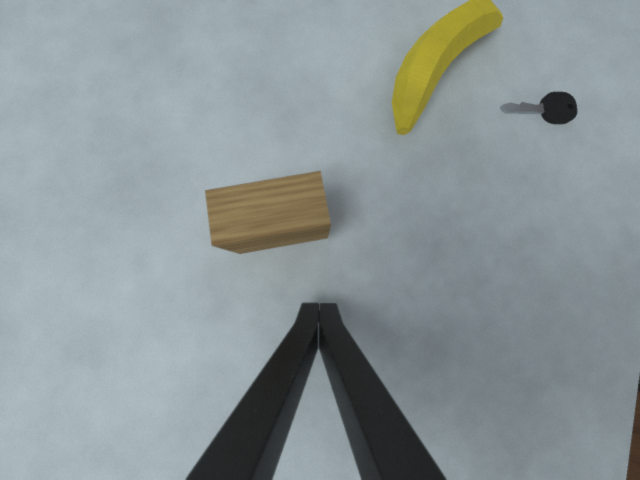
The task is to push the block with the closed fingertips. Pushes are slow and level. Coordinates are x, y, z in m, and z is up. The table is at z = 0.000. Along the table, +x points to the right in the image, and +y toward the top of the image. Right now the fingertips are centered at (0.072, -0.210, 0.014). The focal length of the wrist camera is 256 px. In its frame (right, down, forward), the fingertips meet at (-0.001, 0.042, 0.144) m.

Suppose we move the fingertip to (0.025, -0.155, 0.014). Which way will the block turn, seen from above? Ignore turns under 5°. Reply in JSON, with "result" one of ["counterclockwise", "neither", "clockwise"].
{"result": "clockwise"}

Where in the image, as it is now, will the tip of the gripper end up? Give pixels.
(239, 218)

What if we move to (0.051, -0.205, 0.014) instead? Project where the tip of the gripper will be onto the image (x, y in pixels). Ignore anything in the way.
(281, 305)
